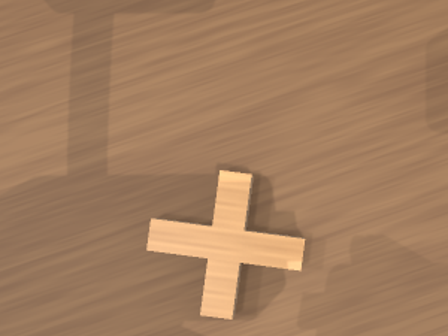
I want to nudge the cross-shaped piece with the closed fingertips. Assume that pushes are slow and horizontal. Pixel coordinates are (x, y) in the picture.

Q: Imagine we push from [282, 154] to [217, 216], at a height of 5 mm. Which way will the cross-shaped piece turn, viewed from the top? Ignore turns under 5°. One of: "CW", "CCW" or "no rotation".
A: CCW
